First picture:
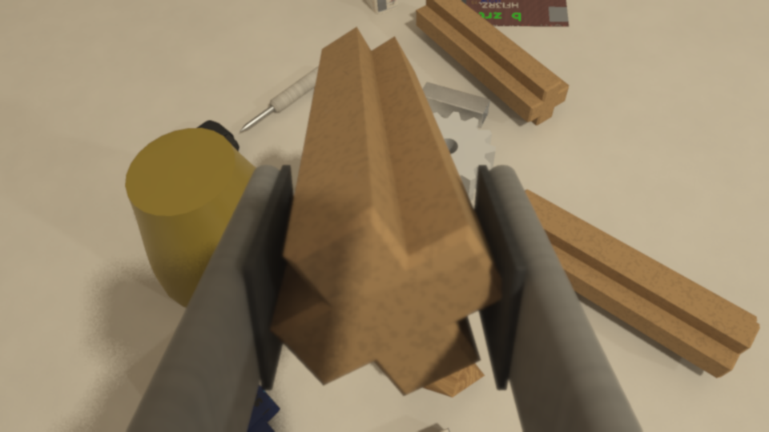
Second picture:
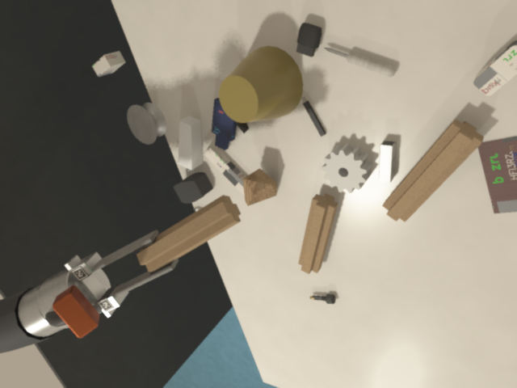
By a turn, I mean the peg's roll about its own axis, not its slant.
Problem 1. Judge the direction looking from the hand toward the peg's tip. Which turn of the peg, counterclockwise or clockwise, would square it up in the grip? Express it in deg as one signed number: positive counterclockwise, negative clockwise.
-31
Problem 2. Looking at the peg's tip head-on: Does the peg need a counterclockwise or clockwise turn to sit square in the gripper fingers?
Counterclockwise
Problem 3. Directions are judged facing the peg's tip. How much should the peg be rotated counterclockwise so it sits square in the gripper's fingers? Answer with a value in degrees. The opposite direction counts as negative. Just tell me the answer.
+31
